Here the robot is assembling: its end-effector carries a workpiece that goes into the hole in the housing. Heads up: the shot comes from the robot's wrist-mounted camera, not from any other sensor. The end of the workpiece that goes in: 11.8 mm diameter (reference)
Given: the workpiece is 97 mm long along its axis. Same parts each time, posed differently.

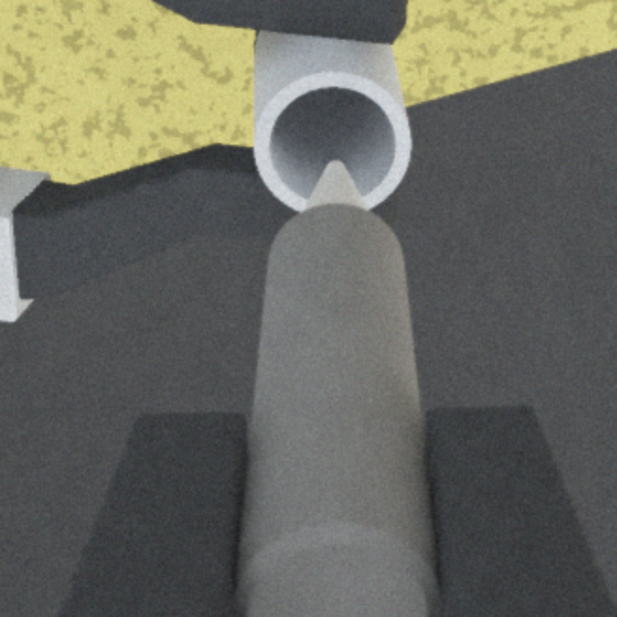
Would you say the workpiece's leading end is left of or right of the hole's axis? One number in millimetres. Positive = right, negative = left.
0.1
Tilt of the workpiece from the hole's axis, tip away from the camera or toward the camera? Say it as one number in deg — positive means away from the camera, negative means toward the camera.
6
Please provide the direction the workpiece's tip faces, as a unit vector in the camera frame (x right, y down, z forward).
[-0.04, -0.46, 0.89]

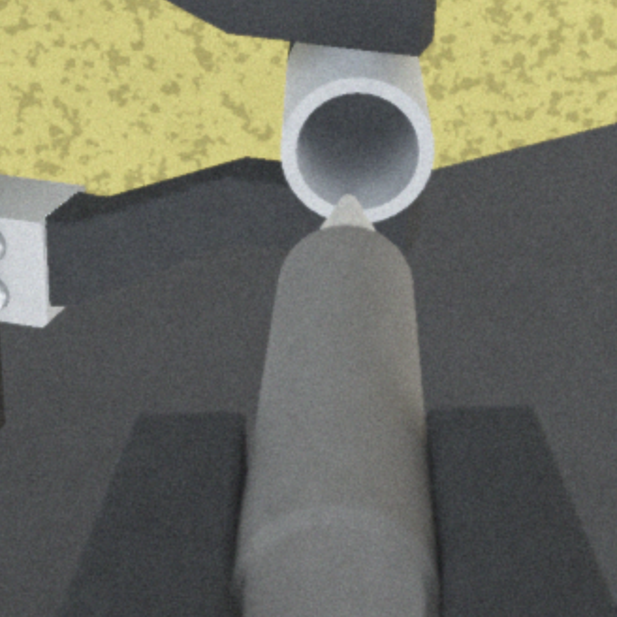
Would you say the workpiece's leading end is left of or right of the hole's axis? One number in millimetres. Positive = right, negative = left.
-1.5
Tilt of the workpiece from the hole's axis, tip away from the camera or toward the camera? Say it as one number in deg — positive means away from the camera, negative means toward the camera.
6
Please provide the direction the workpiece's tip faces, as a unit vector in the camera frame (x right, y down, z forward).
[-0.02, -0.41, 0.91]

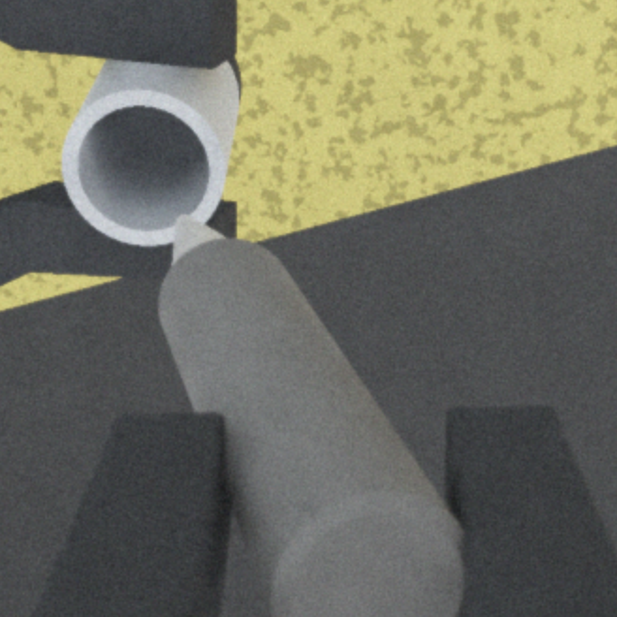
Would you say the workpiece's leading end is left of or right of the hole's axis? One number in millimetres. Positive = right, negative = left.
6.7
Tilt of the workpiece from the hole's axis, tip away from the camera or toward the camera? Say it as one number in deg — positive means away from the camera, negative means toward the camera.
9
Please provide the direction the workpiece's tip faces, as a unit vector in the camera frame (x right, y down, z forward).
[-0.26, -0.37, 0.89]

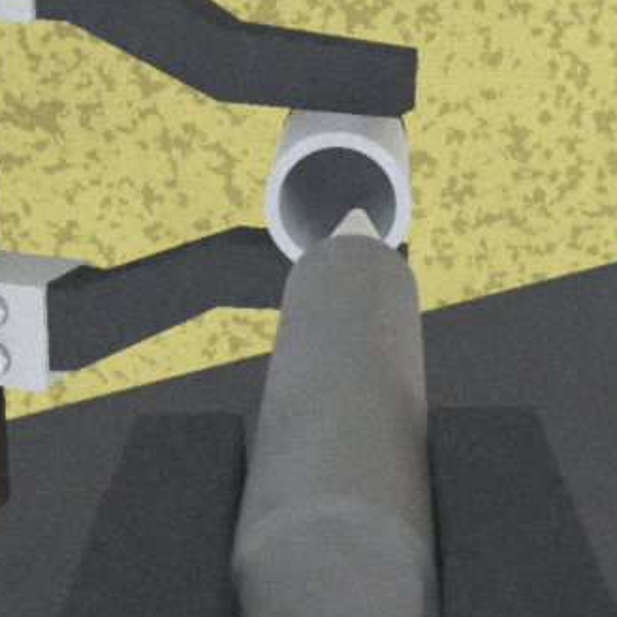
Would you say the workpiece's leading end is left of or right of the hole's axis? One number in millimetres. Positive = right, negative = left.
3.1
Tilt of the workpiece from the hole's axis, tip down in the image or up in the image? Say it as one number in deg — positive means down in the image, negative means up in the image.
0
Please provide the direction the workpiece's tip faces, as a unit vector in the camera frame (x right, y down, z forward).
[-0.01, -0.38, 0.92]

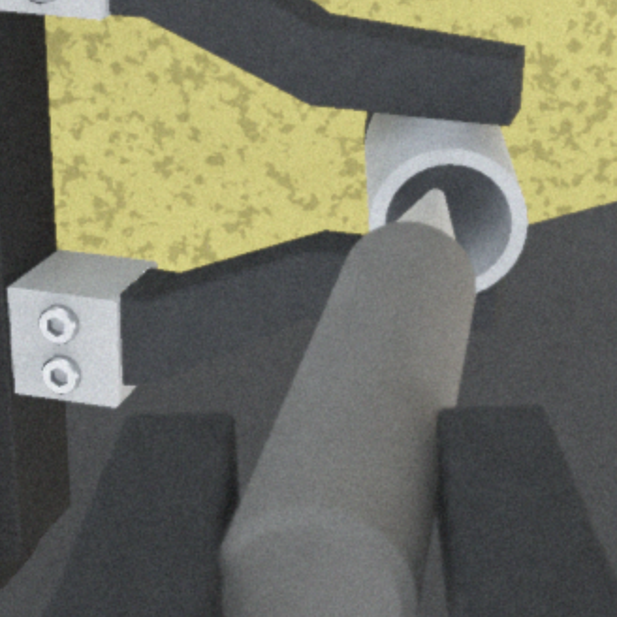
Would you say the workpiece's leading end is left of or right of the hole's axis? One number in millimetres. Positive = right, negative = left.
-1.0
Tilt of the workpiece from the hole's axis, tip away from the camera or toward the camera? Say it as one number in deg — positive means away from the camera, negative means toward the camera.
4
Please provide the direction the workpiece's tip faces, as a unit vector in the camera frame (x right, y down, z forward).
[0.11, -0.41, 0.90]

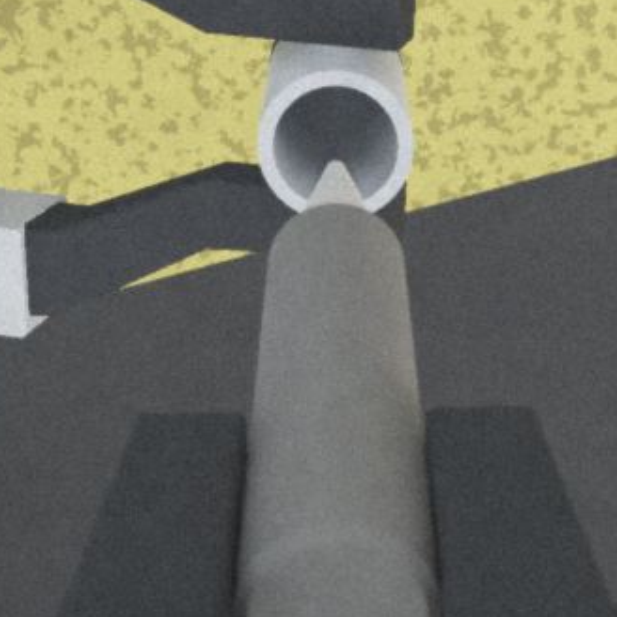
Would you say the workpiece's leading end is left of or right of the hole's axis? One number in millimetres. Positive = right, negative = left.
0.0
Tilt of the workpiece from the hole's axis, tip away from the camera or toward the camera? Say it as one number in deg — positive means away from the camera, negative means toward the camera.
0
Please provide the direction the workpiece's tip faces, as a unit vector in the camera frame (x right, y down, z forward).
[-0.04, -0.46, 0.89]

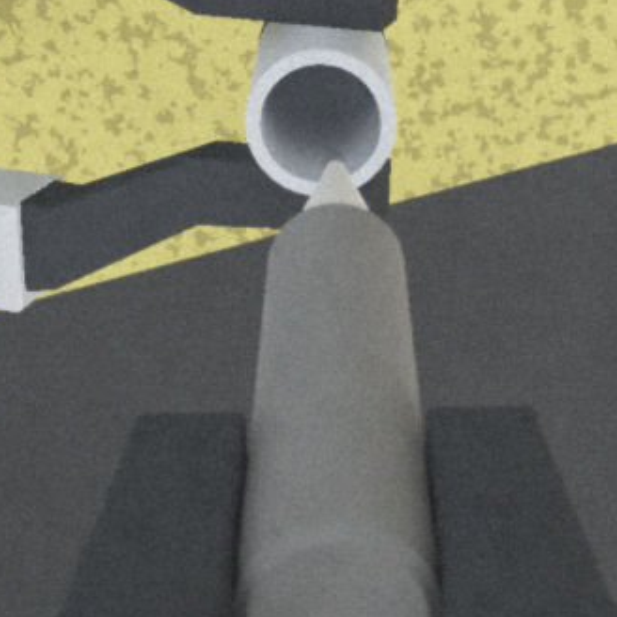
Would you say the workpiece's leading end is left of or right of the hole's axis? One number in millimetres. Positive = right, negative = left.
2.0
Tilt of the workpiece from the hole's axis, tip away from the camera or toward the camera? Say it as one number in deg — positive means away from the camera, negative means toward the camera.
0
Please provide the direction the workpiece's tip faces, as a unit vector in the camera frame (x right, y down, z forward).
[-0.04, -0.46, 0.89]

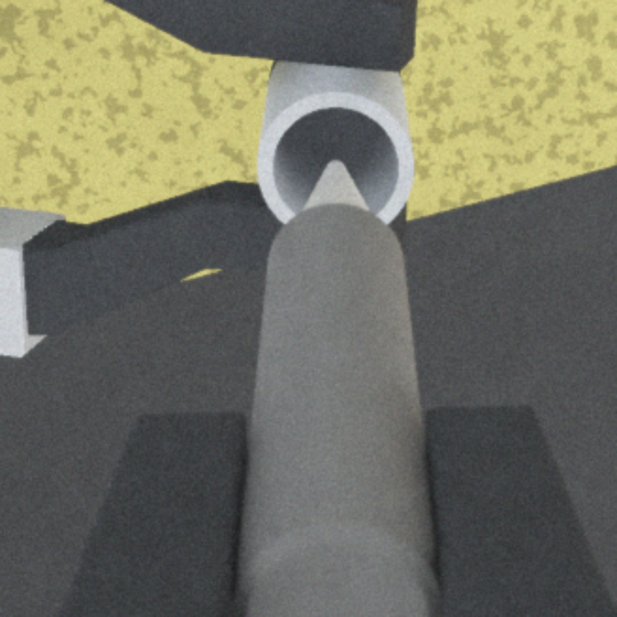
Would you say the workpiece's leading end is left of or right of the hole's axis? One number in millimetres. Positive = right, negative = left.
0.0
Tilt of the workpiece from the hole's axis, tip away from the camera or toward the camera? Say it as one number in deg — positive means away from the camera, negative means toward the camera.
0
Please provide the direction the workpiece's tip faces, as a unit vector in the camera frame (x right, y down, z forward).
[-0.04, -0.46, 0.89]
